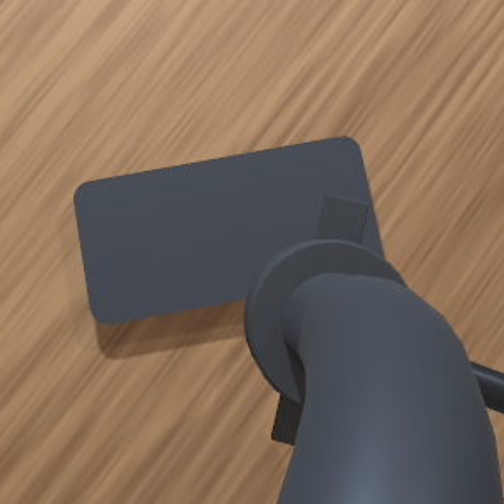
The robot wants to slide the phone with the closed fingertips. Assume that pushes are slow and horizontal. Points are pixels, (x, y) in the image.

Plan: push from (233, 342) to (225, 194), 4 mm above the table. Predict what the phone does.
It slides along with almost no turn.
